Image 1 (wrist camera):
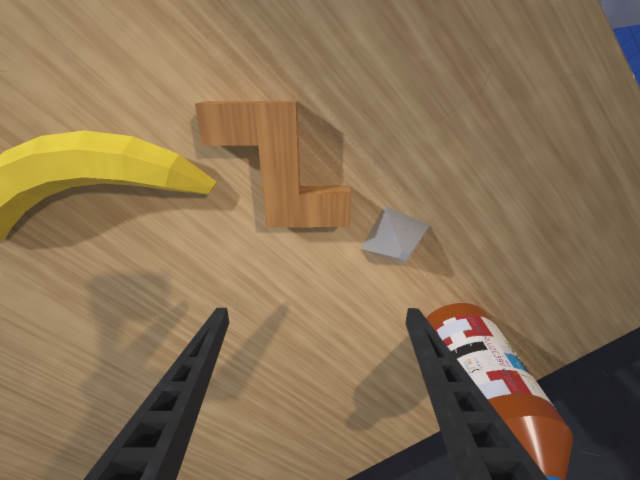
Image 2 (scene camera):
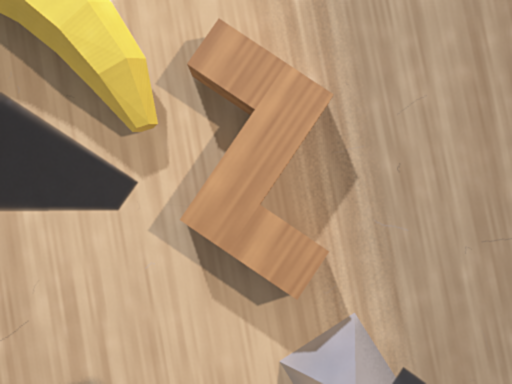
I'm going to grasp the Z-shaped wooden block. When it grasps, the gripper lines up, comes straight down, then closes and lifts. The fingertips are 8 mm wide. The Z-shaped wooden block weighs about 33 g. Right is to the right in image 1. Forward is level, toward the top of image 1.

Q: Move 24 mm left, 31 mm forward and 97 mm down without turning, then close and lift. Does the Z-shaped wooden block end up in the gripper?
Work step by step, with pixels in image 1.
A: Open fingertips: [221, 171] and [335, 172]
Their height above the table: 11 mm
Way in: clear.
The fingers overlap it by 7 mm from their tips.
Width at the pads: 21 mm
Once gripped, the pads press on it head-on.
Weight: about 33 g
Center of mass: [280, 167], 3 mm horizontally from the middle of where it's gripped
The pads can hold that.
Answer: Yes
